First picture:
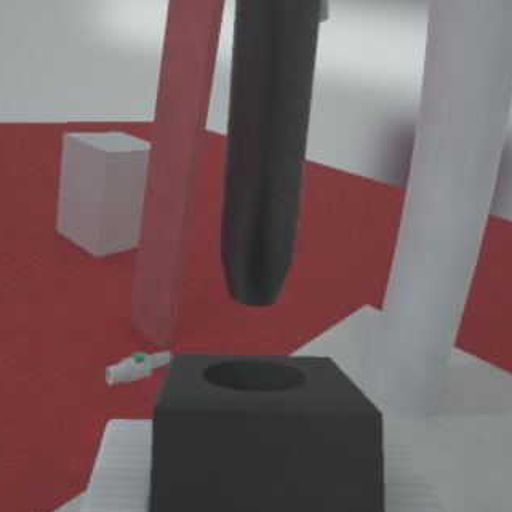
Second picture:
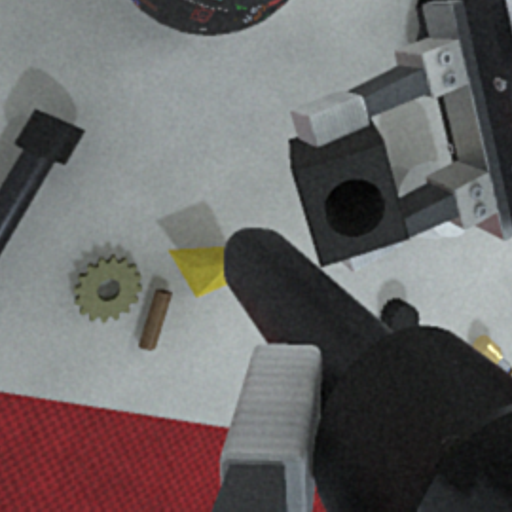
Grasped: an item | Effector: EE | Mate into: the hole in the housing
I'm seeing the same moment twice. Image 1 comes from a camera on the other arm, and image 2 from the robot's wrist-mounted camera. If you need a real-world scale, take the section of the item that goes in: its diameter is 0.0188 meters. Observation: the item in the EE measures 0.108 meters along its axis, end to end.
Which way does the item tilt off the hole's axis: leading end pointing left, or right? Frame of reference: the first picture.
left

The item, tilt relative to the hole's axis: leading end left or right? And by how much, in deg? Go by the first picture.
left, 4 degrees

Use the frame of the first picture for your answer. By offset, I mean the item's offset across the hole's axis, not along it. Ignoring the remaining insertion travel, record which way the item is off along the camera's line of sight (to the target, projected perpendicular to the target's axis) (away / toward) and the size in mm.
Away, 33 mm

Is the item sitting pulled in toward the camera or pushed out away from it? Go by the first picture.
Pushed out away from the camera, 33 mm.

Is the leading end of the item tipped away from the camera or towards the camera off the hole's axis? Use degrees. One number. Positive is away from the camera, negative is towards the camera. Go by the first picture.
21

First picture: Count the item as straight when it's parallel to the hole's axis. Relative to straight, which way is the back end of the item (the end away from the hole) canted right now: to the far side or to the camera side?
Camera side
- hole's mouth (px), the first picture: [253, 374]
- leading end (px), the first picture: [253, 293]
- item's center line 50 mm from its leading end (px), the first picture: [270, 96]
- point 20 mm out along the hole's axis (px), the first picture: [254, 263]
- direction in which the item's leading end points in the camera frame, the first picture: [-0.05, 0.97, 0.24]
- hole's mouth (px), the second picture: [354, 208]
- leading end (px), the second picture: [246, 249]
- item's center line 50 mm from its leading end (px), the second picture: [314, 325]
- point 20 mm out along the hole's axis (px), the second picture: [364, 238]
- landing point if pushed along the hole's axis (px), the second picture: [248, 232]
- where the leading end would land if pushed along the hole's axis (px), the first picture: [253, 336]

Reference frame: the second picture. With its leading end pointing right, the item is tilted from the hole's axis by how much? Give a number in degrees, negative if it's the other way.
-20

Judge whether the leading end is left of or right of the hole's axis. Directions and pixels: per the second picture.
left
